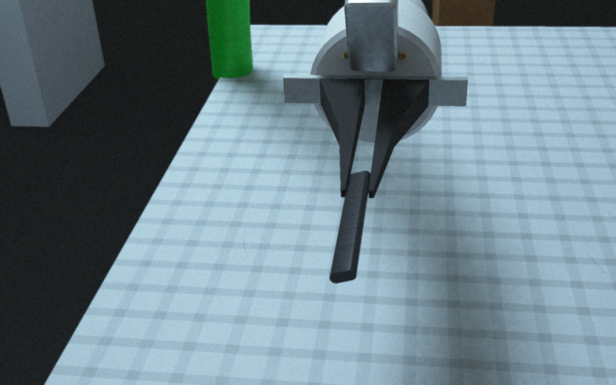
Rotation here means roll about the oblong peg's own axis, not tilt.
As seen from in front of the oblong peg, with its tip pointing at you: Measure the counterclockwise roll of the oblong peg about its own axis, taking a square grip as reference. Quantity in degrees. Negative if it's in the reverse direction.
18
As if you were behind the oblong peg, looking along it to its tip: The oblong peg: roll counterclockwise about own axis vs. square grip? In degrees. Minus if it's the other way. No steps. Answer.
-18
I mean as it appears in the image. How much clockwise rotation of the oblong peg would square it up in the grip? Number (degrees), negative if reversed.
18
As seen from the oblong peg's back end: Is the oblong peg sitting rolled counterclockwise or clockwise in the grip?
Clockwise
